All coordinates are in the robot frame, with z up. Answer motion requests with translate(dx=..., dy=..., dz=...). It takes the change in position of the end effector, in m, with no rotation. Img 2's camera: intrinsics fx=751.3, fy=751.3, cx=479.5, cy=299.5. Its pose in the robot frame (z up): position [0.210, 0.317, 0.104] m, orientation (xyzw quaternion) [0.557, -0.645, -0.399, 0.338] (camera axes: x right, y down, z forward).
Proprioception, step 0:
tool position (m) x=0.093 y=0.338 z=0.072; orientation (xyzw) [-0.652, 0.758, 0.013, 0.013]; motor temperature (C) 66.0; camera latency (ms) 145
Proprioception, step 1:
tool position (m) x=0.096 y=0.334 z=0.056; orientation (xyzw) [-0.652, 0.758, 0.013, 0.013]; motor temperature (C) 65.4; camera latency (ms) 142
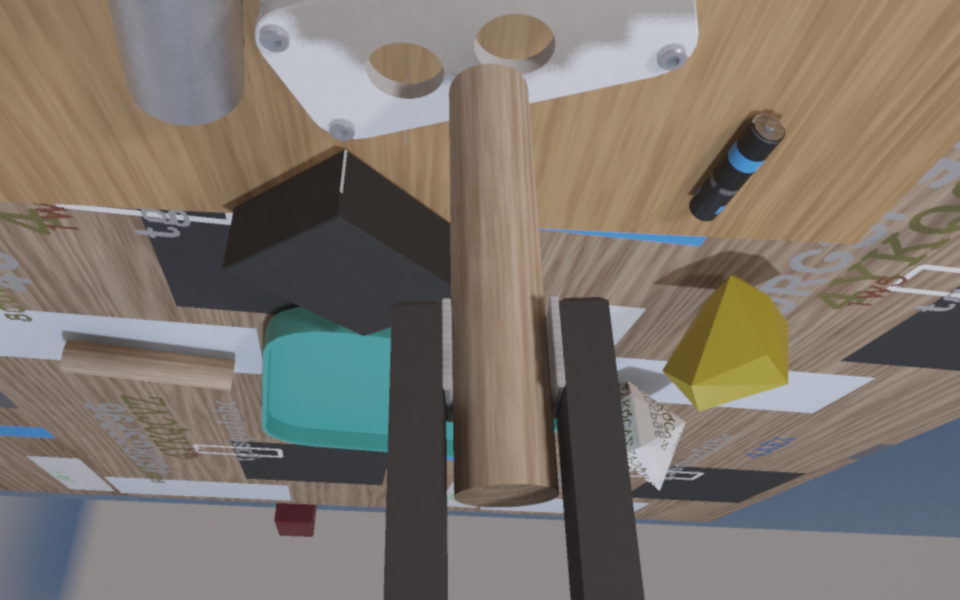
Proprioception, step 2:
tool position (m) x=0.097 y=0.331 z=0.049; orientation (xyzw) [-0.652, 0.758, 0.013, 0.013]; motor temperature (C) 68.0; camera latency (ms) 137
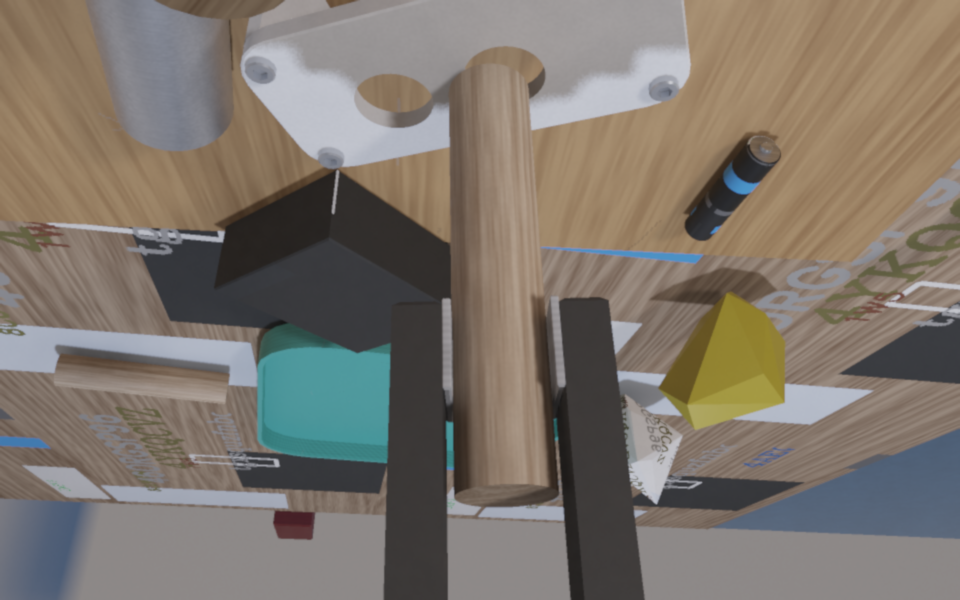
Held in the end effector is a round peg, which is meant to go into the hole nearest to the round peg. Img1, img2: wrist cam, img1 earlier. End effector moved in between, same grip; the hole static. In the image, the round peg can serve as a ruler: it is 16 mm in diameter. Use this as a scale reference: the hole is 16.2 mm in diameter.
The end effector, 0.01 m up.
translate(dx=0.000, dy=0.000, dz=0.010)

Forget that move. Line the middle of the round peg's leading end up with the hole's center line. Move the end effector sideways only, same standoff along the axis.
translate(dx=0.003, dy=-0.004, dz=0.000)

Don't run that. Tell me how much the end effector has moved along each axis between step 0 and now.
x=0.004 y=-0.007 z=-0.023
